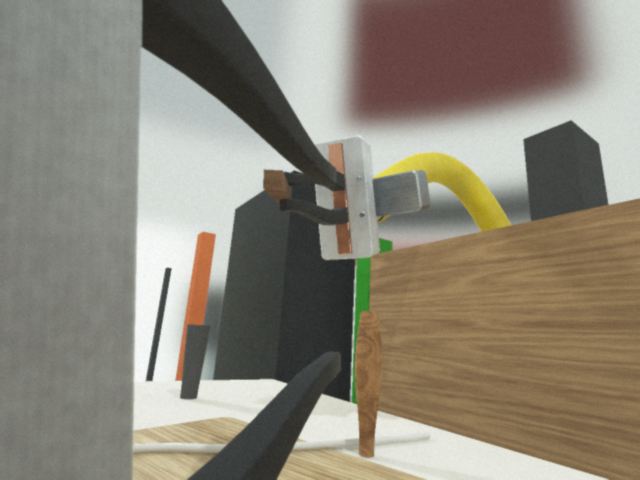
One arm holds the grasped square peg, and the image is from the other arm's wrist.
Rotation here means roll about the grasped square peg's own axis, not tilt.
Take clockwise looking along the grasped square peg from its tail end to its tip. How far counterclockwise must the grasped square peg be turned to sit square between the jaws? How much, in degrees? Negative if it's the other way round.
-8
